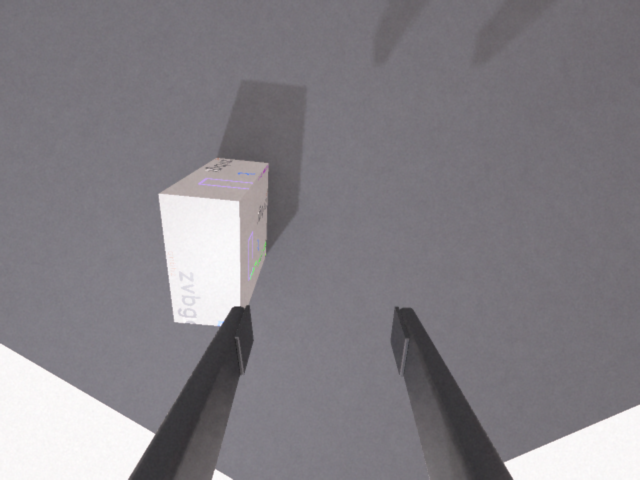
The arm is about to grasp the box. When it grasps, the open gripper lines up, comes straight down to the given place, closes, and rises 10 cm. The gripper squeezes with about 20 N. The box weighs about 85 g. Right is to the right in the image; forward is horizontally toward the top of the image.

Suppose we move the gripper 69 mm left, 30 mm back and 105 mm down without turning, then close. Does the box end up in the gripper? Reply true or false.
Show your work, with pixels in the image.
Open fingertips: (188, 255) and (258, 255)
Their height above the table: 61 mm
Way in: clear.
The fingers overlap it by 36 mm from their tips.
Width at the pads: 42 mm
Once gripped, the pads press on it about 5° from head-on.
Weight: about 85 g
Center of mass: (227, 233), 11 mm horizontally from the middle of where it's gripped
The pads can hold that.
Answer: true

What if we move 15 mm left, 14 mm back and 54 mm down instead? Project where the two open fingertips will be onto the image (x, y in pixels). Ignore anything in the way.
(247, 275) and (340, 276)

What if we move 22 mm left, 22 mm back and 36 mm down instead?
(225, 309) and (327, 310)
